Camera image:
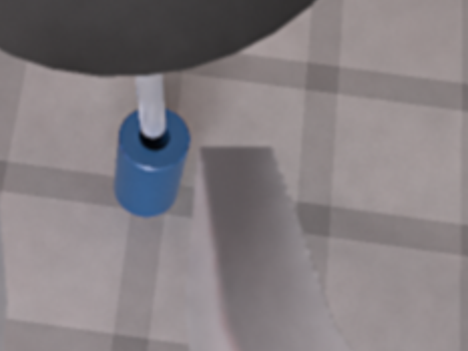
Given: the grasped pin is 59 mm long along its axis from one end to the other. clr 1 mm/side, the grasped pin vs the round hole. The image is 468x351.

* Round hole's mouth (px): (154, 137)
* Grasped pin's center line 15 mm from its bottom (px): (151, 100)
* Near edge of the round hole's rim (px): (152, 151)
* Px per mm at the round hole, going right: 4.0
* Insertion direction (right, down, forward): [-0.02, 0.36, 0.93]
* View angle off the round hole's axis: 28 degrees
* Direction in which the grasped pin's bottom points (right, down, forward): [0.09, 0.29, 0.95]
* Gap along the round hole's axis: 6.6 mm
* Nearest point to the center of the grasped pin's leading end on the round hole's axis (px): (156, 124)
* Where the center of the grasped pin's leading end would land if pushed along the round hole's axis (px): (151, 139)
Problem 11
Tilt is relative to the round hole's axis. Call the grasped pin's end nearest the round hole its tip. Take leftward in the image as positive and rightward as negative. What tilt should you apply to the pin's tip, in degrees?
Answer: 6°
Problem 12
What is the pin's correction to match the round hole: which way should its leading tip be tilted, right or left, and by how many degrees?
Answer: Left, 6 degrees
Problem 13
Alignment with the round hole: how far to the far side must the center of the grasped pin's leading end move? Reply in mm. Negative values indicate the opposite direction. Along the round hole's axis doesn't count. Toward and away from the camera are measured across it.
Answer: 0.9
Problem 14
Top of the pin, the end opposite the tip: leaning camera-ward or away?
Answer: Camera-ward
